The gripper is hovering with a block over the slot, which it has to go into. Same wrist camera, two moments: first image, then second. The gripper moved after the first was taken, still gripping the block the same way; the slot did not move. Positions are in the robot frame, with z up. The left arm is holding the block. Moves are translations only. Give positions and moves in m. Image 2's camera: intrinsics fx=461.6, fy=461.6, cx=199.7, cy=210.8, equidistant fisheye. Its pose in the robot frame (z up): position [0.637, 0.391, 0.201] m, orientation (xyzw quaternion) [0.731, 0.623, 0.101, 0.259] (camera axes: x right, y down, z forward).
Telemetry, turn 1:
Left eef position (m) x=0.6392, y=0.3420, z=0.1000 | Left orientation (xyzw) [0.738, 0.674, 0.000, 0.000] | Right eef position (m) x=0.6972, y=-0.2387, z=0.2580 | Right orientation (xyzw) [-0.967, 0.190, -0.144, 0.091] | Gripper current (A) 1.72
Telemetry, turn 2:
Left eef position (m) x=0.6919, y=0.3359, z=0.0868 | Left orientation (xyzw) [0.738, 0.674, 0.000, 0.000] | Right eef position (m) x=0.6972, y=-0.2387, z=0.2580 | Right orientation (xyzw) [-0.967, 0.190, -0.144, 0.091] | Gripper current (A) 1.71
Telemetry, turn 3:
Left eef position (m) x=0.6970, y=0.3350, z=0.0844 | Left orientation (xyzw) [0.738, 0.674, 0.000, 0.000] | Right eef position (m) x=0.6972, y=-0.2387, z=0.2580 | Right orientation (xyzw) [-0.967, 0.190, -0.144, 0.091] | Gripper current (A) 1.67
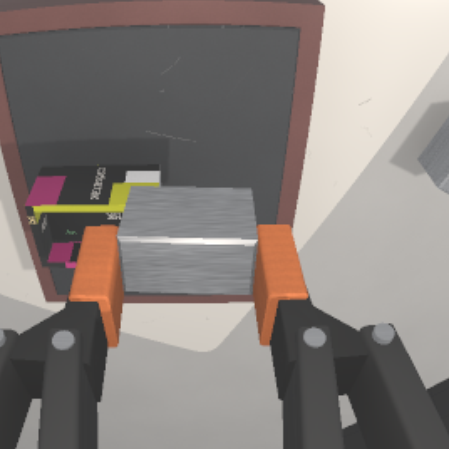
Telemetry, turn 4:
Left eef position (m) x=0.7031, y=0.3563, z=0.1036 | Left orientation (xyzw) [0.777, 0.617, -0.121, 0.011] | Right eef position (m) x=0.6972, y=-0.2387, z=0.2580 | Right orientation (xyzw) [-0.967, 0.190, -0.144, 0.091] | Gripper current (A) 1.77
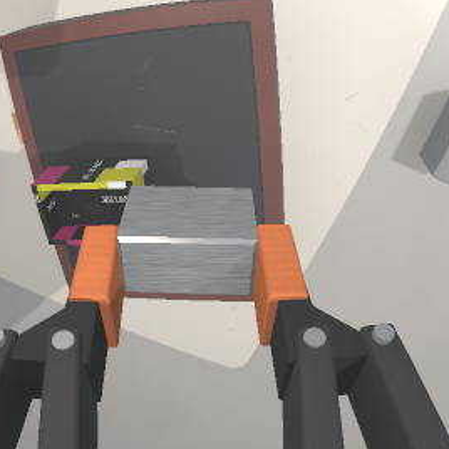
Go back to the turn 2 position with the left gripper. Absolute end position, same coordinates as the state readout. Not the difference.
x=0.6919, y=0.3359, z=0.0868

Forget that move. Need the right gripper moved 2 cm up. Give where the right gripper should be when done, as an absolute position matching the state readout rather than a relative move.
x=0.6972, y=-0.2387, z=0.2780

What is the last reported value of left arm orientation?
[0.777, 0.617, -0.121, 0.011]
